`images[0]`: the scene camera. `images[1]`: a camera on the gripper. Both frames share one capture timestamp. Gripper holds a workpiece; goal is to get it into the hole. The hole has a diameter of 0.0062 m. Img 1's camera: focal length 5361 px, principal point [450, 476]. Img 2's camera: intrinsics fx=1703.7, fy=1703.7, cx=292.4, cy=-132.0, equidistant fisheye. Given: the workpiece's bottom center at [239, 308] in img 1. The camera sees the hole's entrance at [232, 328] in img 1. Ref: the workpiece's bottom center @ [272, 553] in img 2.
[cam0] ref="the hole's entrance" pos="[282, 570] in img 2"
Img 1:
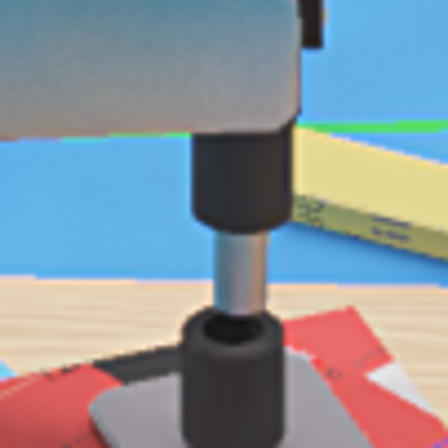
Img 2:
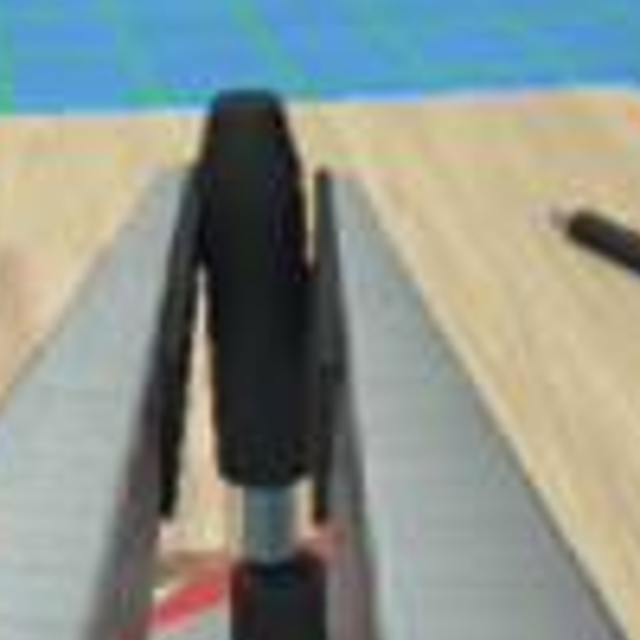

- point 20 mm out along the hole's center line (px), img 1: [232, 153]
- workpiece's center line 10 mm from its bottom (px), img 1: [241, 218]
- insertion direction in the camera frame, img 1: [-0.02, 0.83, 0.56]
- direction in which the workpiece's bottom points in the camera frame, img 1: [-0.04, 0.85, 0.52]
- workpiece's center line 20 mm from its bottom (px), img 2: [262, 385]
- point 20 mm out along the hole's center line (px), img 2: [282, 405]
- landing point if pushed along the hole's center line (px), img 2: [272, 568]
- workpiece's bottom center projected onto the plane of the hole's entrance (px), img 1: [239, 324]

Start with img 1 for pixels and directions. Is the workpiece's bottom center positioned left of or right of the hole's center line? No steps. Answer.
right

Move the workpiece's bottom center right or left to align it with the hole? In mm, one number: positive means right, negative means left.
-1
